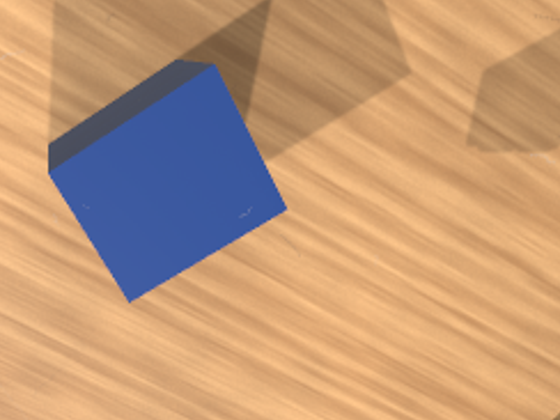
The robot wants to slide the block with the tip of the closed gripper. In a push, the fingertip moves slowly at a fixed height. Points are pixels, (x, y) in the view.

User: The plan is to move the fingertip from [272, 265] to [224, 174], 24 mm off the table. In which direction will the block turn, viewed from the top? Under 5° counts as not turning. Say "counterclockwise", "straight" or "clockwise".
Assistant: counterclockwise
